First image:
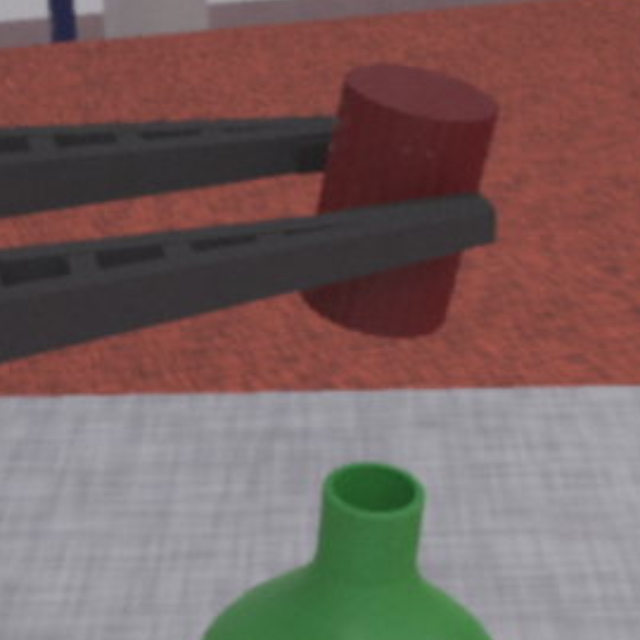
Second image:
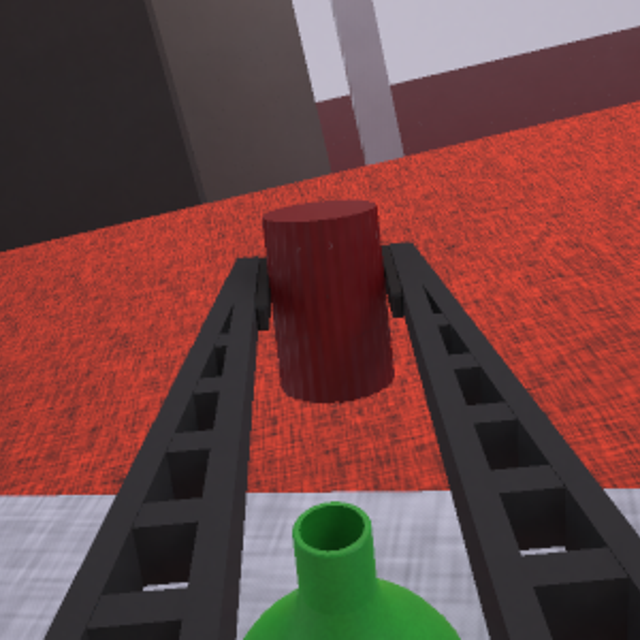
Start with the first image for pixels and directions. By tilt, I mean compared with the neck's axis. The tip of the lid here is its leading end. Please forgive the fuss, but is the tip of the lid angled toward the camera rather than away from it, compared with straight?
Yes
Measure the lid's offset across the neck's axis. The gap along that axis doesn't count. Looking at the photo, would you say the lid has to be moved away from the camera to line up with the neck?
Yes
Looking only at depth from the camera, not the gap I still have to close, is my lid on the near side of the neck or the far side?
It's on the near side.
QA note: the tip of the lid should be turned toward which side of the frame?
Right
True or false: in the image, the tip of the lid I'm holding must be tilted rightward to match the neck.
True
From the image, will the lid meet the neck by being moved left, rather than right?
No
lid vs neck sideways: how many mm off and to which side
3.0 mm, left
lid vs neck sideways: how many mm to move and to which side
3.0 mm, right
